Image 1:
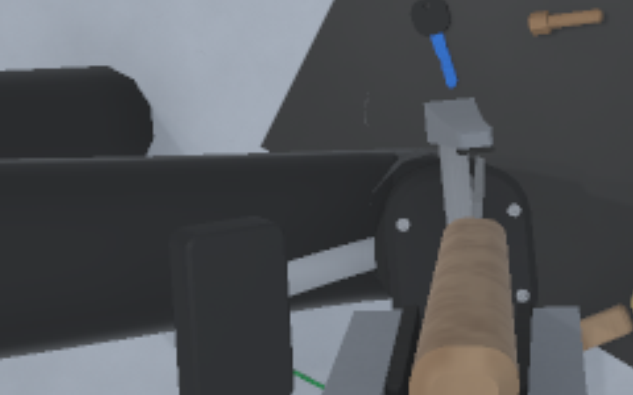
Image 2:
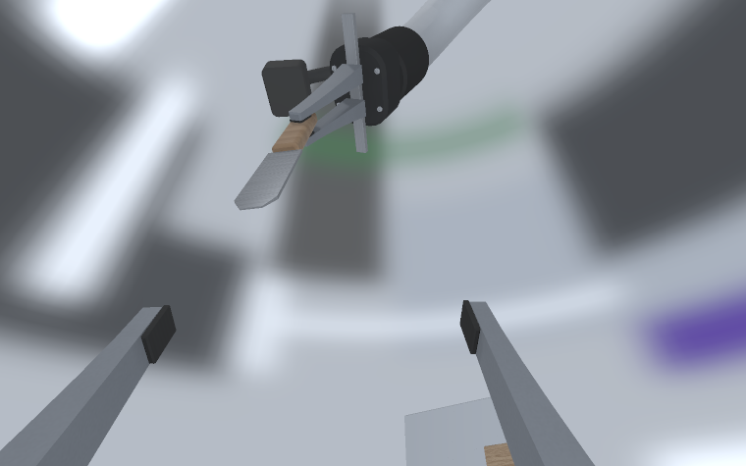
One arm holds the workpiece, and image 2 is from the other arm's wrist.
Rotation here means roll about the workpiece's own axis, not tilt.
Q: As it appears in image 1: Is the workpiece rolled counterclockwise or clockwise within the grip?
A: clockwise
